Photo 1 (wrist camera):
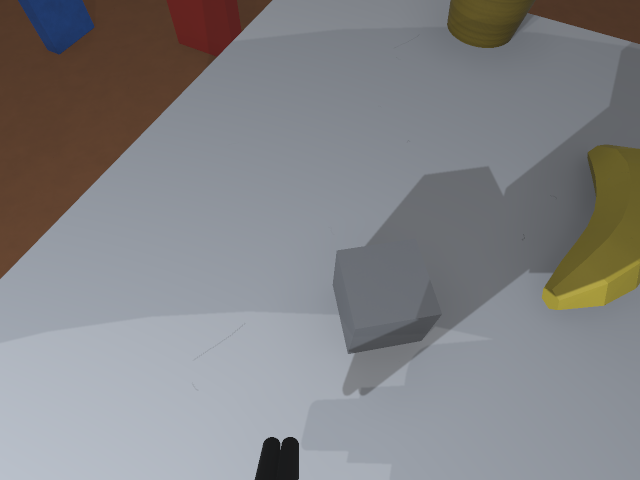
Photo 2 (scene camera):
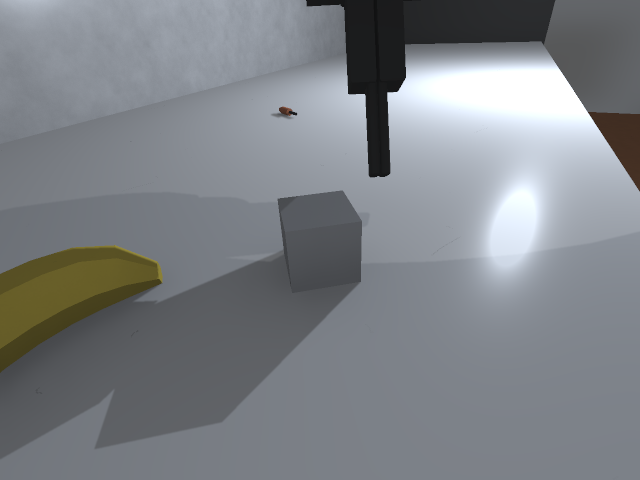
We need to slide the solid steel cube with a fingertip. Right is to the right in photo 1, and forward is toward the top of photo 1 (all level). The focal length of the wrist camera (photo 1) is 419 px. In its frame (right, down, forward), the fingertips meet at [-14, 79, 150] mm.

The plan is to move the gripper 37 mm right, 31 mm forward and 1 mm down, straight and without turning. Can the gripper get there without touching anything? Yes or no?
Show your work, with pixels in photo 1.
Path of the gripper's tip: [281, 459] to [377, 373]
Height above the table: 25 mm to 24 mm
Nothing is in the way.
Answer: Yes
